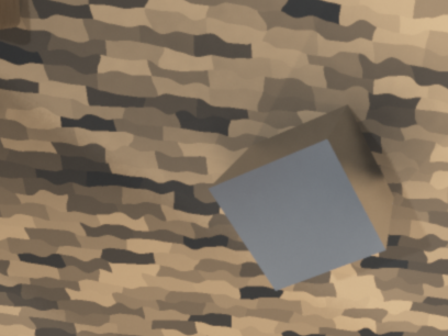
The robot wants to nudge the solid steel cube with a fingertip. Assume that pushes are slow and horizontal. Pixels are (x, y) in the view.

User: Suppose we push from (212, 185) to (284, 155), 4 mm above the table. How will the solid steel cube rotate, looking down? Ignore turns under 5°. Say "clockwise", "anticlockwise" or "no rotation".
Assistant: clockwise
